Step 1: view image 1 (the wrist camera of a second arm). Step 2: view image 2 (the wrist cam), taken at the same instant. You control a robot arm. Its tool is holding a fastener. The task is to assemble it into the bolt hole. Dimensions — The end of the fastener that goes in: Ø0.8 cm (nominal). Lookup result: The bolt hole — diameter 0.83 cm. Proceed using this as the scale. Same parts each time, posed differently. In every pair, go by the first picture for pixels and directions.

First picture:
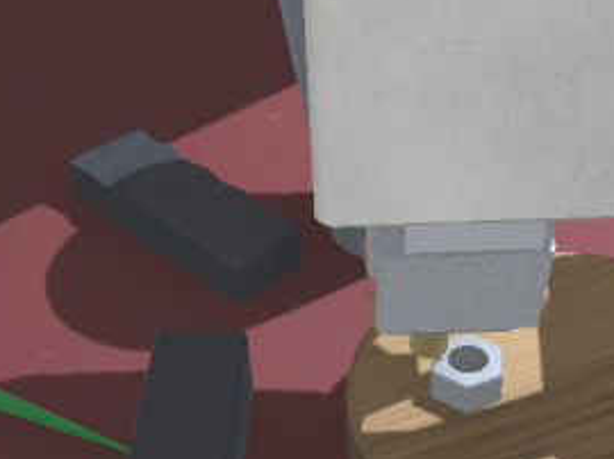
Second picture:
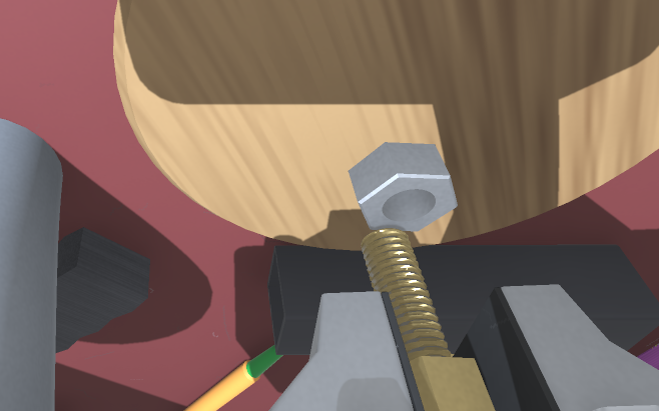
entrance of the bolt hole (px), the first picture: (468, 359)
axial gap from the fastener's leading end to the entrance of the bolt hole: 1 mm

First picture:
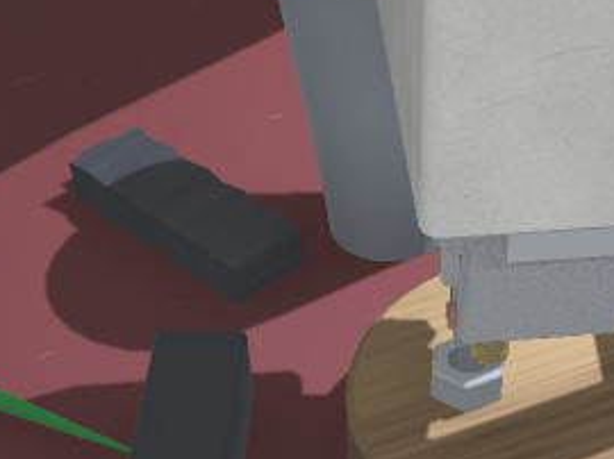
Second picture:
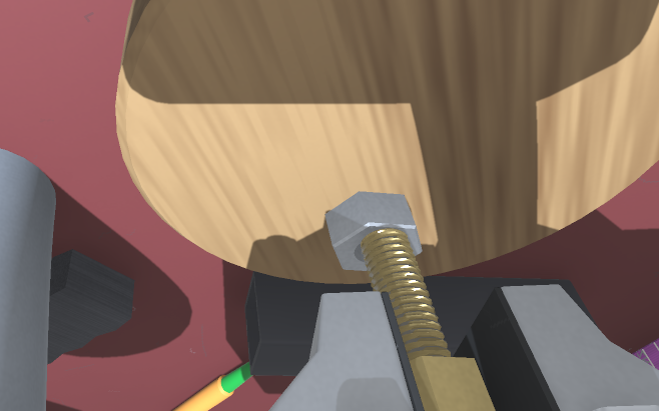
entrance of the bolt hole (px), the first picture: (468, 359)
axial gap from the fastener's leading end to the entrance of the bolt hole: 1 mm
